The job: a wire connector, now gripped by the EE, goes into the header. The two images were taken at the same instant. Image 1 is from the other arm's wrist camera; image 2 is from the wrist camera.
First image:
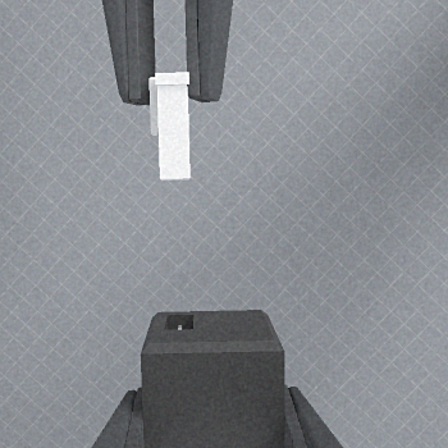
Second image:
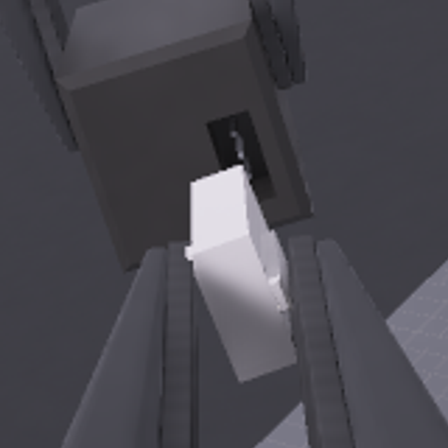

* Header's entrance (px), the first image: (179, 321)
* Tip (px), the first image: (174, 179)
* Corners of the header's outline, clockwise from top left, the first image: (167, 315), (193, 314), (193, 329), (164, 329)
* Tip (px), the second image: (237, 222)
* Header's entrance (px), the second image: (241, 160)
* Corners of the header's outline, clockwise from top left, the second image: (205, 122), (248, 109), (277, 196), (234, 209)
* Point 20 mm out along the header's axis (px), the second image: (247, 226)
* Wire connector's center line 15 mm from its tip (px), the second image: (242, 289)
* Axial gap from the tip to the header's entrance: 29 mm
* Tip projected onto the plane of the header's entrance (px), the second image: (230, 125)
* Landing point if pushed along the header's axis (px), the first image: (178, 327)

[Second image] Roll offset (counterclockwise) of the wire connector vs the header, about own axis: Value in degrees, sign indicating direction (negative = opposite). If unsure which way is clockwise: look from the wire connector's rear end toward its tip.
4

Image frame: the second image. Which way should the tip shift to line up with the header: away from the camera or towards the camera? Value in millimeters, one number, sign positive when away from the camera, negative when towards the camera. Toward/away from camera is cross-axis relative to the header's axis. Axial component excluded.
5

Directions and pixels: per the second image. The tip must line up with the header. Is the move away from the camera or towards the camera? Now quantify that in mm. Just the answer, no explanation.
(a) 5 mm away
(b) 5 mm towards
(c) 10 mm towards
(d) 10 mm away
a

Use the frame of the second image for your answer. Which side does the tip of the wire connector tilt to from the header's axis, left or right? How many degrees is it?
0°

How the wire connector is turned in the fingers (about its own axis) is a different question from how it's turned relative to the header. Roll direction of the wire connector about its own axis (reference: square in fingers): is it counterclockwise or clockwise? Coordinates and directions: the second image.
Counterclockwise
